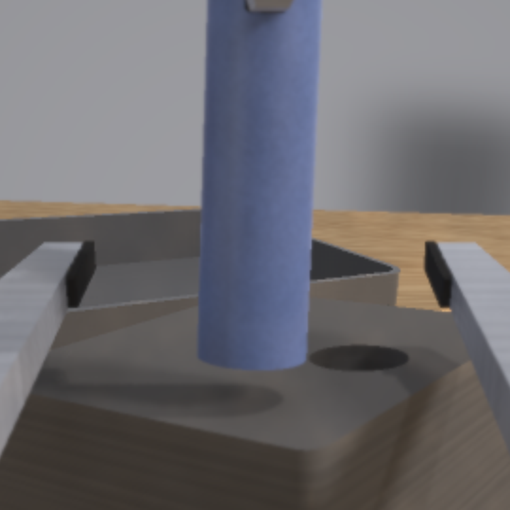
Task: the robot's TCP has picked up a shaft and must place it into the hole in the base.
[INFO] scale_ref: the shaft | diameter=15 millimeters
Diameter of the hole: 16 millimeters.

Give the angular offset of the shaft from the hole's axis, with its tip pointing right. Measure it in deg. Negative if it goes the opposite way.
-4

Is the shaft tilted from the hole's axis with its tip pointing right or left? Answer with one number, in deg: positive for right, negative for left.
-4

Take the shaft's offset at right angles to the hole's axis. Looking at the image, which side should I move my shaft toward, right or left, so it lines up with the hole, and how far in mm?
Right, 16 mm

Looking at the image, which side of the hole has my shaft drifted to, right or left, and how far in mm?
Left, 16 mm

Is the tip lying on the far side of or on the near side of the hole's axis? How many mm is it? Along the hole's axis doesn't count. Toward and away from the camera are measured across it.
21 mm to the near side

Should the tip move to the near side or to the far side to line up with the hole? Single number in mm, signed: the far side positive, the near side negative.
21

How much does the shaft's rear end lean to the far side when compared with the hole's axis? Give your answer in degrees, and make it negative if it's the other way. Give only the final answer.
1

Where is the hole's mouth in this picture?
[358, 357]

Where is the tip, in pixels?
[251, 356]

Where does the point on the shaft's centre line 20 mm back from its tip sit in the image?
[256, 211]

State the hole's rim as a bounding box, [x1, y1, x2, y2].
[308, 345, 409, 371]

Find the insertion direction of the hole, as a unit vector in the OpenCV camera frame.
[0.03, 0.99, 0.17]

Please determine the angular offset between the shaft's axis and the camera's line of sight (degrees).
76

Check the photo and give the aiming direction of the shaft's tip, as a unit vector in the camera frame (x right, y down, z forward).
[-0.04, 0.99, 0.15]

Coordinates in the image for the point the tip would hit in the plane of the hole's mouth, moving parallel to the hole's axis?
[252, 399]

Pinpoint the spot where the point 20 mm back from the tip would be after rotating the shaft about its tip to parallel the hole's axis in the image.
[247, 211]

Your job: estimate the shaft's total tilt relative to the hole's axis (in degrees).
4
